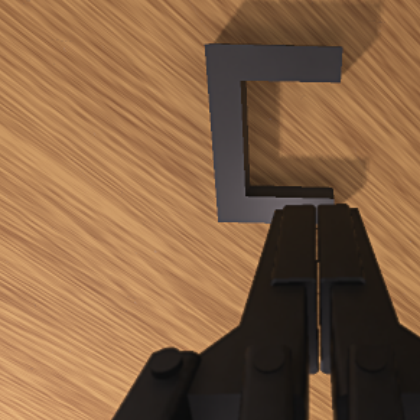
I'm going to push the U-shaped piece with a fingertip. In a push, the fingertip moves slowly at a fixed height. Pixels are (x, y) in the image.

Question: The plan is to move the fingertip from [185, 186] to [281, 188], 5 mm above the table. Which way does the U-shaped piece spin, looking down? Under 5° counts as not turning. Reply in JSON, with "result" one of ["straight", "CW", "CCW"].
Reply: {"result": "CCW"}
